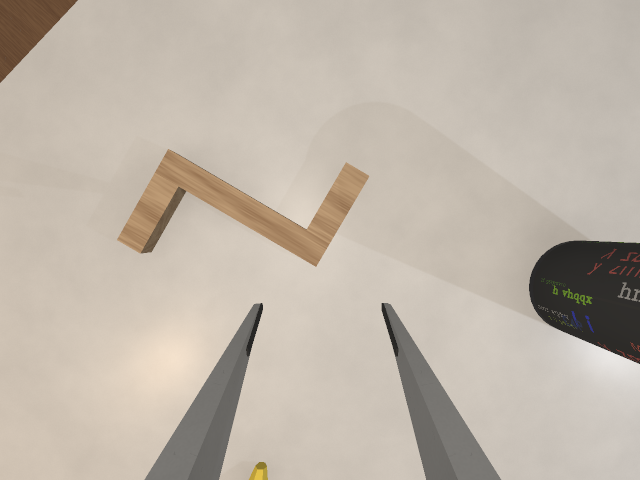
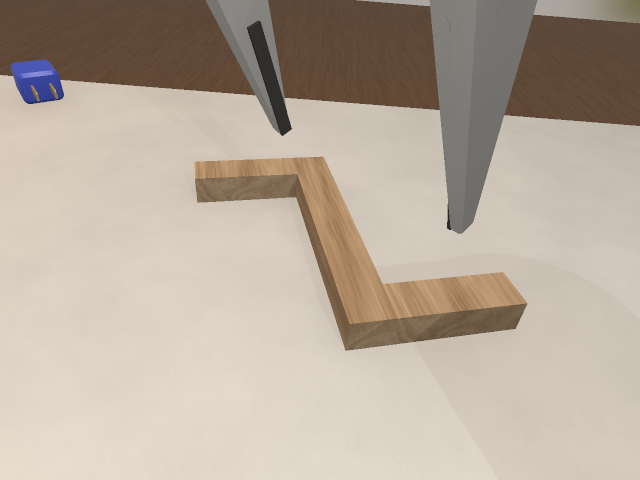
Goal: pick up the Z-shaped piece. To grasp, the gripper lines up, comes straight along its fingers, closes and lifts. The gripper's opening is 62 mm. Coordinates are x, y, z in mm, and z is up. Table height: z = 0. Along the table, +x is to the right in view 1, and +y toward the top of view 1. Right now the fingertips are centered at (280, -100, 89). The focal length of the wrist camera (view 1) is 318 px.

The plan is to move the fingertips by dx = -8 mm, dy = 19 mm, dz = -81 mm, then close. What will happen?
A finger catches its edge, and pushes it aside.

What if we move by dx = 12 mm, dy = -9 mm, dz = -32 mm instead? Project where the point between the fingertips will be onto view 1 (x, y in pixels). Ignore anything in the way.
(340, 307)

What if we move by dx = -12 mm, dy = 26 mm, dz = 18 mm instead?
(297, 259)

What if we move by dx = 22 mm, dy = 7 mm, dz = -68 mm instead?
(351, 275)

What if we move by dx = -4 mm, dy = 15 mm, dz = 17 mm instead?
(314, 282)

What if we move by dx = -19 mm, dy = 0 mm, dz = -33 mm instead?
(292, 293)

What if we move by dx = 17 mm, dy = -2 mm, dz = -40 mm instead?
(348, 294)

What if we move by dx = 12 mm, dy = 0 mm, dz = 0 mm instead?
(345, 305)

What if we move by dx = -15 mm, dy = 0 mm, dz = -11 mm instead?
(295, 301)
